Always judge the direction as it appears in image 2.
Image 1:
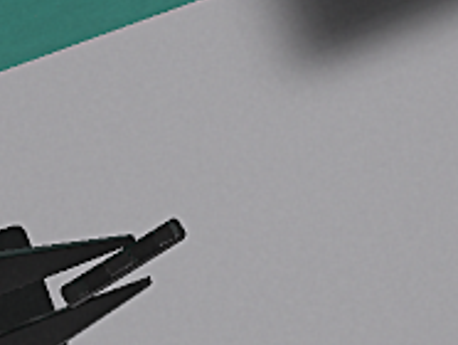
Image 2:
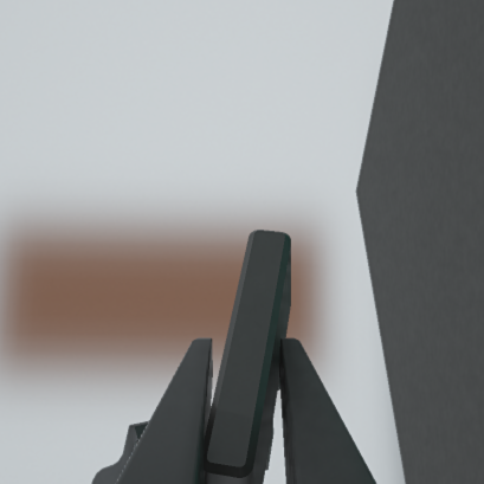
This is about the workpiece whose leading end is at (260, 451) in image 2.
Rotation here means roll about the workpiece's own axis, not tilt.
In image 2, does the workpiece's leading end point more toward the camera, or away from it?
away

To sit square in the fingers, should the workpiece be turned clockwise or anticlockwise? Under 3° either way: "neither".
anticlockwise
